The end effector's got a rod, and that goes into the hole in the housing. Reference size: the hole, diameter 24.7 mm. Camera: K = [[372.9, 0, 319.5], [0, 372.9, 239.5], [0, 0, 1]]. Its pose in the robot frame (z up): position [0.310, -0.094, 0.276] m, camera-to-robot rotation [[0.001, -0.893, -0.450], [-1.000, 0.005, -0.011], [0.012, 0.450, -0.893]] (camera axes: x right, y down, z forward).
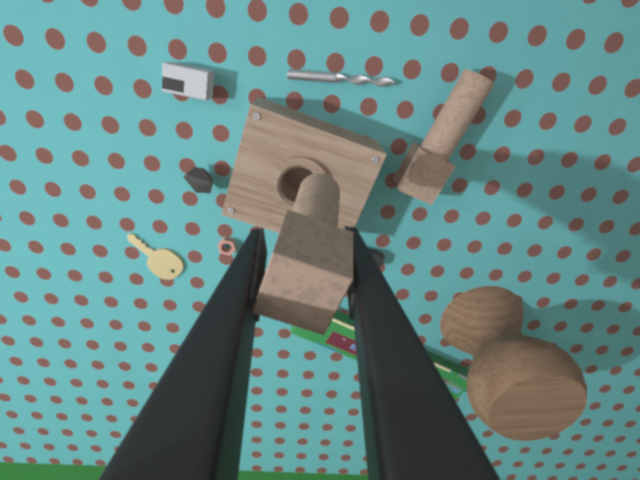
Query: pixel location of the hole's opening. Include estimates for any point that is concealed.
(299, 186)

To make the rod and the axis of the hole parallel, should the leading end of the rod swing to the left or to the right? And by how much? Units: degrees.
5° left

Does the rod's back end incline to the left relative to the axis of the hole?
yes

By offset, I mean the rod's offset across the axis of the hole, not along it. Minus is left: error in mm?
12.1 mm

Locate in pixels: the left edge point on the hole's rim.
(280, 185)

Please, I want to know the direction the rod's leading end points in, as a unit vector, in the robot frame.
[0.07, -0.09, -0.99]

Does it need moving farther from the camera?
Yes.

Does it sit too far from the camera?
No.

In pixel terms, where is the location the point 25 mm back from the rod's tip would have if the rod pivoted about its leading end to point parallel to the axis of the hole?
(320, 210)

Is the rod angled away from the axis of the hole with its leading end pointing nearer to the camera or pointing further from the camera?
nearer

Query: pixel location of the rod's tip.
(319, 192)

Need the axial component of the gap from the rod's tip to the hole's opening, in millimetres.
45.4

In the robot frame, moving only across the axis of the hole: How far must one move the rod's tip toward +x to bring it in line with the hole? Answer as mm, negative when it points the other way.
-11.8

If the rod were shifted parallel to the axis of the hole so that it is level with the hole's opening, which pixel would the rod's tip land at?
(318, 168)

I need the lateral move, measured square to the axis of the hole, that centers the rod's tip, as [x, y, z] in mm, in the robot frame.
[-11.8, 12.8, 0.0]

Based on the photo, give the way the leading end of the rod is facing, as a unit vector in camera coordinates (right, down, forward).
[0.07, -0.51, 0.86]

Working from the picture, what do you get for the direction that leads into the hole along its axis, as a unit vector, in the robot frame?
[0.00, 0.00, -1.00]

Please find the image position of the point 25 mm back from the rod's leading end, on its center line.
(315, 213)

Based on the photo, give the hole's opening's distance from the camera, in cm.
24.5 cm
